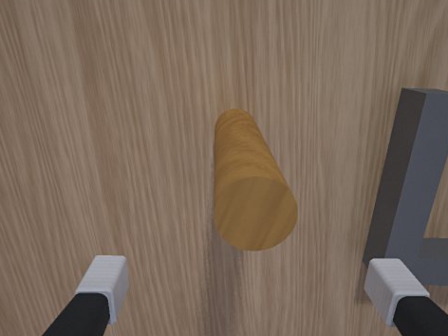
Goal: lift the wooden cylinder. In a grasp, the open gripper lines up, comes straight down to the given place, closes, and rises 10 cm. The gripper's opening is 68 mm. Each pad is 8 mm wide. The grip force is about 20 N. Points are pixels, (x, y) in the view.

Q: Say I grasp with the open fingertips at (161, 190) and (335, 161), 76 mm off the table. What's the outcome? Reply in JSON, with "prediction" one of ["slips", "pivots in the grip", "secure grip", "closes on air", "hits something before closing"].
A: {"prediction": "secure grip"}
